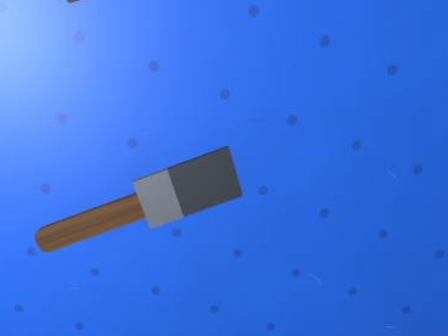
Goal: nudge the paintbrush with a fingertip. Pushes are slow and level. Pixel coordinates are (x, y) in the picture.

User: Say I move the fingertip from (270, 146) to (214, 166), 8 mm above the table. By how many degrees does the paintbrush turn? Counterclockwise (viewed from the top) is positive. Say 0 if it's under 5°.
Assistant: 0
